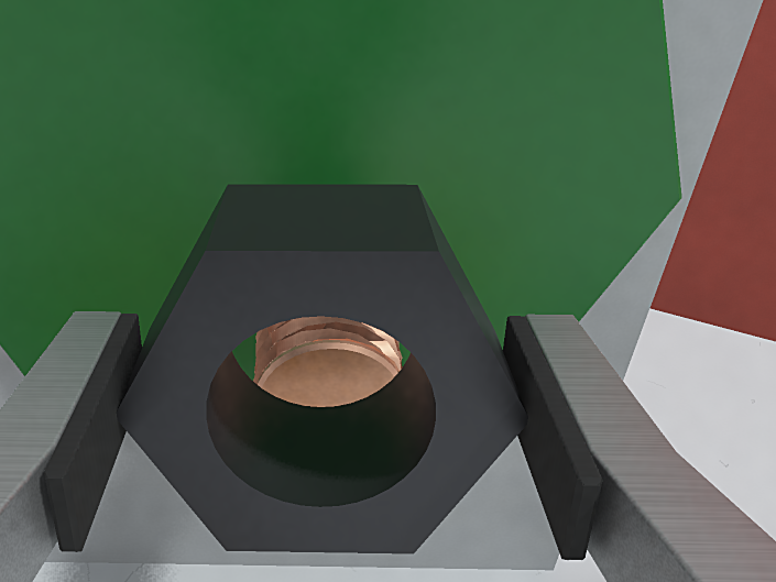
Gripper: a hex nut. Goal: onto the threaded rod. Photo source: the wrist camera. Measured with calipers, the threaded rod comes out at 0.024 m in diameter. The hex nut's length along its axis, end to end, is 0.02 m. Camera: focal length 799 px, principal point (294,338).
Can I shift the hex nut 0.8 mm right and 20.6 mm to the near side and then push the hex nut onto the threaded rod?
No. That move goes the wrong way. Swing the hex nut's back end 9 deg to the far side, pivoting on its leading end. Move the hex nut 0.8 mm right and 20.6 mm to the far side. Then guide it straight on.
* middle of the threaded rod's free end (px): (330,404)
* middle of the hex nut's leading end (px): (321,327)
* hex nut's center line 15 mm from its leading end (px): (320,390)
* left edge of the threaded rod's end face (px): (259,407)
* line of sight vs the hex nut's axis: 28 deg
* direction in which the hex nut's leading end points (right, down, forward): [0.03, -0.48, 0.87]
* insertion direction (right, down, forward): [0.00, -0.62, 0.79]
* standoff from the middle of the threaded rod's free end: 7.7 mm
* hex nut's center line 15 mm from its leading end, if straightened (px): (324,407)
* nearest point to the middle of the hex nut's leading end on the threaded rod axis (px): (331,440)
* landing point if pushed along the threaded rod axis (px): (319,293)
